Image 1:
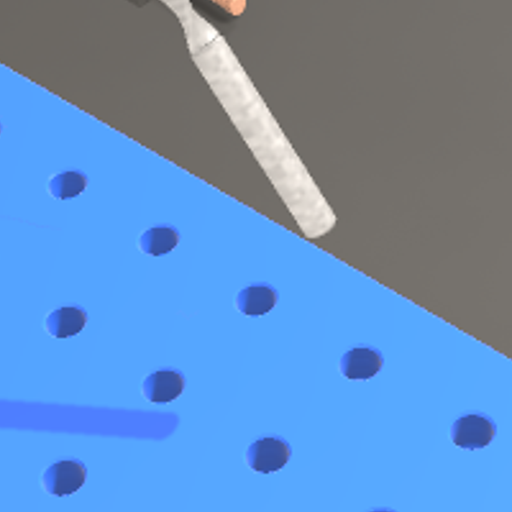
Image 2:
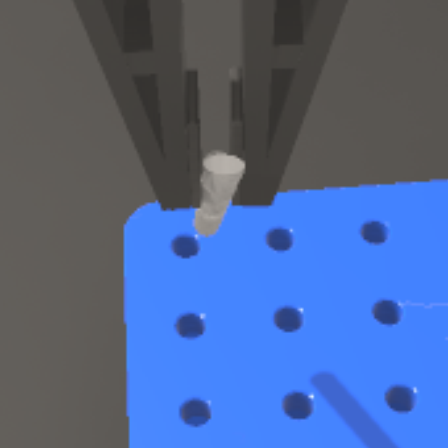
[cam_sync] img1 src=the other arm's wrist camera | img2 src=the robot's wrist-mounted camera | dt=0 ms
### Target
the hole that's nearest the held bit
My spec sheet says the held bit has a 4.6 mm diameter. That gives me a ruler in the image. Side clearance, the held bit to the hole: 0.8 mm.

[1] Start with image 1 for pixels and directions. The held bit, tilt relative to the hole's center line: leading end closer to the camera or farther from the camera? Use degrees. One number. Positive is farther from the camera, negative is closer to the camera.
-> -25
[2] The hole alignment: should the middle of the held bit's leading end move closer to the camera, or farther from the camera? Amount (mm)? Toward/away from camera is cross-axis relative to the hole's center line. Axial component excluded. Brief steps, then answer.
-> Image 1: leading end at [322, 229], hole at [359, 362]
Image 2: leading end at [206, 223], hole at [191, 325]
Let g be the gap along the axis, d the offset away from image 1's camera, and s the offset to the right in image 1
s ≈ -3.1 mm
In image 1 it looks 17.8 mm out along the axis: 0.63 g + 0.78 d + 0.01 s = 17.8
In image 2 it looks 17.5 mm out along the axis: 0.56 g - 0.58 d + 0.59 s = 17.5
Solving: g = 31.7 mm, d = -2.7 mm
Final answer: farther, 2.7 mm
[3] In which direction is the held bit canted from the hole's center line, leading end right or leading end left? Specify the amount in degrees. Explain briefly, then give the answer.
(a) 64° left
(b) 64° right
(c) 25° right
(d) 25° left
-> Leading end at [322, 229]
30 mm back along its center line: [197, 31]
If it were straight, that would be at [301, 48]
The difference has a component of 105.3 px left
At about 8.37 px/mm, that's 105.3 / 8.37 = 12.6 mm
Its back end leans asin(12.6 / 30) = 25° that way, so its leading end points right
Final answer: c
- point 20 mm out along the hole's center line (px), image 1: [350, 271]
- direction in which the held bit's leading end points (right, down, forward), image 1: [0.51, 0.73, 0.46]
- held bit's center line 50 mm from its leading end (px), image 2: [219, 182]
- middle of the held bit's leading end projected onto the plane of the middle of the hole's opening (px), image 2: [210, 324]
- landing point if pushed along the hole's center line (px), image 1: [340, 378]
